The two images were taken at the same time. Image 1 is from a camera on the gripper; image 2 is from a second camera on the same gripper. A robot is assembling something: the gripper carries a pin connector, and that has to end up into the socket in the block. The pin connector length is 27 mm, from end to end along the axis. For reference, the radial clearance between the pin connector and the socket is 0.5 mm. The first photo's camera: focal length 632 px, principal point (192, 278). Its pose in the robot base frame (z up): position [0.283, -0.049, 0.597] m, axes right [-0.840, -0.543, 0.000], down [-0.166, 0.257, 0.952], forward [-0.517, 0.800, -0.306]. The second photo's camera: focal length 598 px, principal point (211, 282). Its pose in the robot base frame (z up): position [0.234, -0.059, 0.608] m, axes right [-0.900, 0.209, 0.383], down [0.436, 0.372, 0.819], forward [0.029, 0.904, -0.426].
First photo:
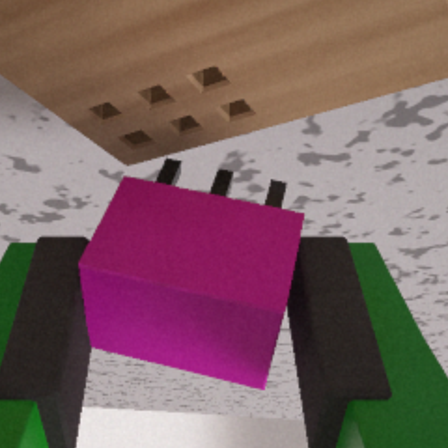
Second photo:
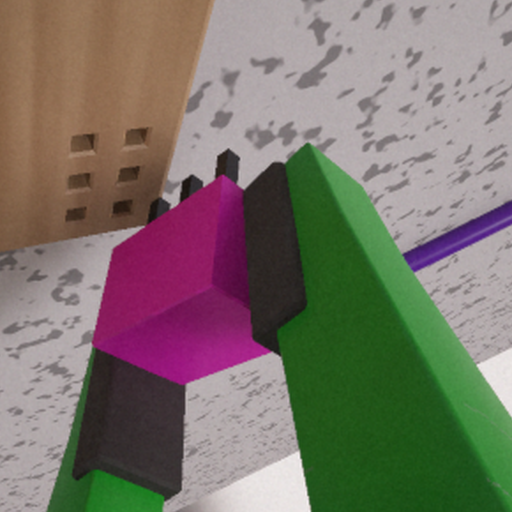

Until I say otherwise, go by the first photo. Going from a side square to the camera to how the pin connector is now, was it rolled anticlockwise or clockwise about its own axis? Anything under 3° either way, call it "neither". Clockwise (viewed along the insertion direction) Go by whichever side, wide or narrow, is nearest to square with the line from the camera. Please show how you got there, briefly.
Across its leading end, its midline runs from (165, 184) to (281, 209)
Square to the camera, that would run from (166, 177) to (279, 216)
So it's rolled about 9° anticlockwise
So: anticlockwise
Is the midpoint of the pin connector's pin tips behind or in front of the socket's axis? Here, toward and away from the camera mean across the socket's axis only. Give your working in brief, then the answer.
The first photo: leading end at (222, 196), socket at (170, 112)
The second photo: leading end at (211, 194), socket at (105, 179)
Let g be the gap along the axis, d the offset away from the first photo's camera, and s the offset to the right in the first photo
s ≈ 7.6 mm
In the first photo it looks 12.4 mm out along the axis: 0.84 g + 0.54 d - 0.03 s = 12.4
In the second photo it looks 14.8 mm across the axis (right is positive): 0.66 d + 0.75 s = 14.8
Solving: g = 6.2 mm, d = 13.8 mm
So: behind
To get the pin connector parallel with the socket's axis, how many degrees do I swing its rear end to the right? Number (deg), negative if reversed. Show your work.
Leading end at (222, 196)
20 mm back along its center line: (190, 291)
If it were straight, that would be at (224, 323)
The difference has a component of 35.3 px to the left
At about 7.2 px/mm, that's 35.3 / 7.2 = 4.9 mm
Its rear end leans asin(4.9 / 20) = 14° that way, so its leading end points to the right
So: 14
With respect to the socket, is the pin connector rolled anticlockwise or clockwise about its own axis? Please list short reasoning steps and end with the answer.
Across its leading end, its midline runs from (165, 184) to (281, 209)
Matched to the socket, that would run from (171, 207) to (278, 185)
So it's rolled about 29° clockwise
So: clockwise
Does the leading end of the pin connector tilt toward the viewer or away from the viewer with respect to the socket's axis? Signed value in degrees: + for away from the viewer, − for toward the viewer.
25
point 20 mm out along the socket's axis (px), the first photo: (168, 250)
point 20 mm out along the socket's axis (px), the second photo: (149, 286)
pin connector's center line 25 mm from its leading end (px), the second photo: (195, 331)
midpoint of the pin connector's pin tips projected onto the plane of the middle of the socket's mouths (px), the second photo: (197, 165)
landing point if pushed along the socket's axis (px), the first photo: (222, 160)
